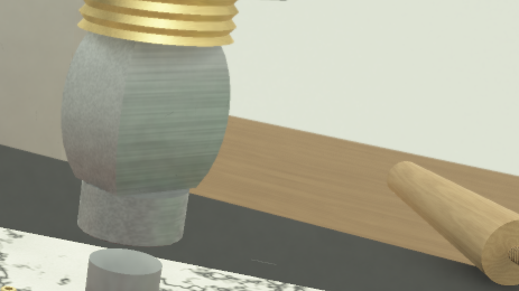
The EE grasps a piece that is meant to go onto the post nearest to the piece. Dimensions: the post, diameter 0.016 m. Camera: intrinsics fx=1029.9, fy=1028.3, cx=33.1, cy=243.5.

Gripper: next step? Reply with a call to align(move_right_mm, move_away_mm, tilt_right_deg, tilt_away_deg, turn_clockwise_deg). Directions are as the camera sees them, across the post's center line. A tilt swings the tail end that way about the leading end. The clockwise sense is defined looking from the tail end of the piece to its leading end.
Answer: align(0.0, 0.0, 0, 0, 0)
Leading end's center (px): [129, 229]
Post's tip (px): [125, 261]
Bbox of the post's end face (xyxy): [89, 248, 162, 274]
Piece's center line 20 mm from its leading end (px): [141, 139]
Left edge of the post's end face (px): [89, 256]
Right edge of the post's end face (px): [162, 265]
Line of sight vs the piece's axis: 72 degrees
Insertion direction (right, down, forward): [-0.09, 0.94, 0.33]
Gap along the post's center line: 7.3 mm
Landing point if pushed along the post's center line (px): [125, 261]
